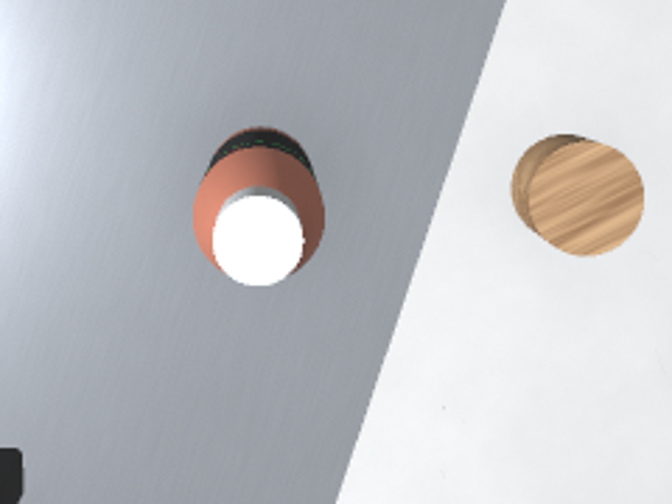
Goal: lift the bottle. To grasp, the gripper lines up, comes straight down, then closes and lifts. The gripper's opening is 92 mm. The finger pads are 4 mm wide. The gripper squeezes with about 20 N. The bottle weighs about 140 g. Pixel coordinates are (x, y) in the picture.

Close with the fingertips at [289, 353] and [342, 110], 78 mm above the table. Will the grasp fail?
Yes
